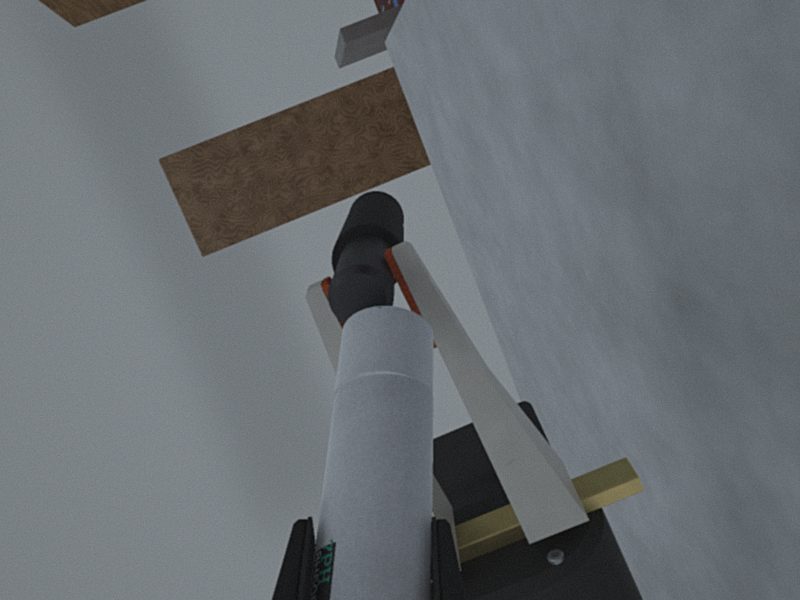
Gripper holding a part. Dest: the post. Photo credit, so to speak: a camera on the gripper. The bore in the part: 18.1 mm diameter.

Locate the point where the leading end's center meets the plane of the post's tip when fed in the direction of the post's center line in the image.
(388, 319)

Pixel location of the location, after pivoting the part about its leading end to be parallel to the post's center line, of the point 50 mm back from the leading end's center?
(383, 429)

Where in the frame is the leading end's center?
(388, 335)

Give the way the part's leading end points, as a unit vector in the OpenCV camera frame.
[0.04, -0.74, 0.67]

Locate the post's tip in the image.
(360, 298)

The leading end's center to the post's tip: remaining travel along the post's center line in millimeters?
13.0 mm

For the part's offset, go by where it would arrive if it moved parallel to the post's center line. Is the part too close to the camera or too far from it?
Too far

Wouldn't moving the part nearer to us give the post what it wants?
Yes

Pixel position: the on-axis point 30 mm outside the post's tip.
(353, 336)

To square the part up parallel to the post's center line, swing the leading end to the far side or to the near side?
far side

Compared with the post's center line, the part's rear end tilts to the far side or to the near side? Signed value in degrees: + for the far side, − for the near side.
31

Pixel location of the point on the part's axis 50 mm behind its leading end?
(374, 529)
